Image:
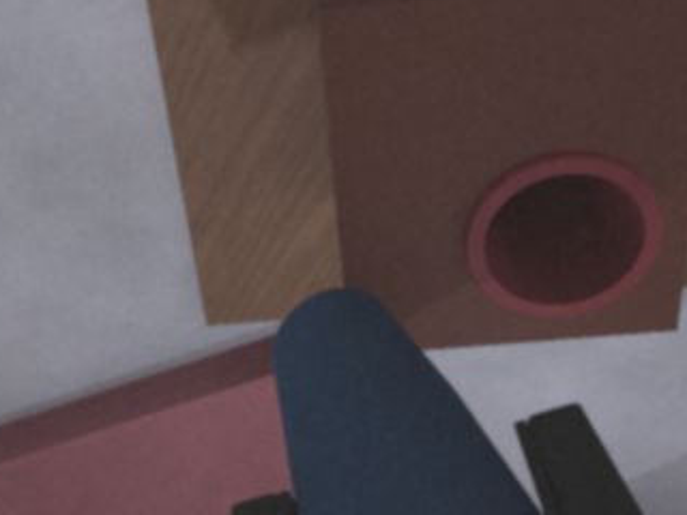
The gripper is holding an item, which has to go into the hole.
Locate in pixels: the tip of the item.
(331,342)
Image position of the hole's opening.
(564,241)
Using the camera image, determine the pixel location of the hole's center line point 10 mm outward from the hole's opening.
(590,286)
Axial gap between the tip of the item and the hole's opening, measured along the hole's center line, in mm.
4.3 mm
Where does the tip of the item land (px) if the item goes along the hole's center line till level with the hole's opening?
(330,321)
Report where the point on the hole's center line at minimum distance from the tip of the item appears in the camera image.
(574,260)
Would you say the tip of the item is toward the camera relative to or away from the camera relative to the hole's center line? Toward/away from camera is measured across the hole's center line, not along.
away
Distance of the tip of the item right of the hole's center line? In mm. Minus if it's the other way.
-42.2
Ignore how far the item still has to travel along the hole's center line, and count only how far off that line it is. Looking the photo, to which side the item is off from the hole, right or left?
Left
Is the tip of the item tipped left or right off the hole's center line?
left
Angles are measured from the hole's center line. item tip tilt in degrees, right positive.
-17
